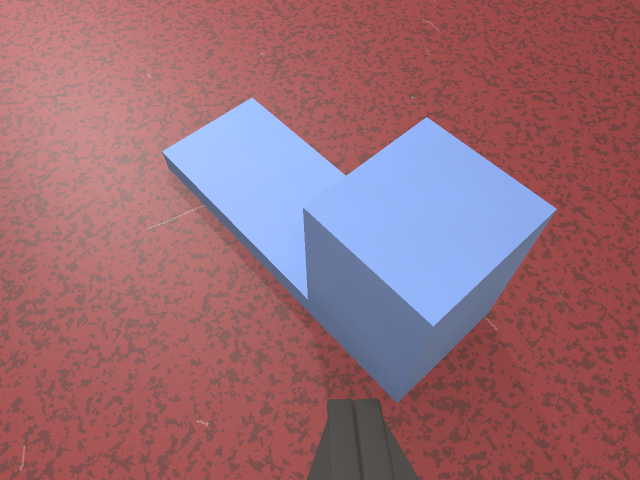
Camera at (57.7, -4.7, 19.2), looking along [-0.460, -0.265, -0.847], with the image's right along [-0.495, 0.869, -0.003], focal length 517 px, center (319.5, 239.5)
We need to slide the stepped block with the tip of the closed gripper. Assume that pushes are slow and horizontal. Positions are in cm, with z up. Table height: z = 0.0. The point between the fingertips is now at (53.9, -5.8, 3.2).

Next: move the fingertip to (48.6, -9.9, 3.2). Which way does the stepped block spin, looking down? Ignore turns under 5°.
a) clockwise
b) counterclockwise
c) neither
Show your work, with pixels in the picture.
The push goes from (353, 410) to (321, 227).
In the picture, it goes mostly up.
The center of mass is at (370, 246). Projected to the push's height, it's at (370, 240).
The push's line passes left of the center of mass.
Pushing up, left of the center of mass, turns it clockwise.
Answer: a

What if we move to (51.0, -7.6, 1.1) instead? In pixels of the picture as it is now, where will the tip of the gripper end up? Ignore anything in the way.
(343, 333)

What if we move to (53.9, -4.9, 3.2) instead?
(380, 425)

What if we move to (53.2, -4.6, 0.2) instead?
(387, 432)

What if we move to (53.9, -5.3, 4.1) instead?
(371, 411)

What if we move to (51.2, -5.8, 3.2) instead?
(391, 337)

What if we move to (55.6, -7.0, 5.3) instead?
(285, 426)
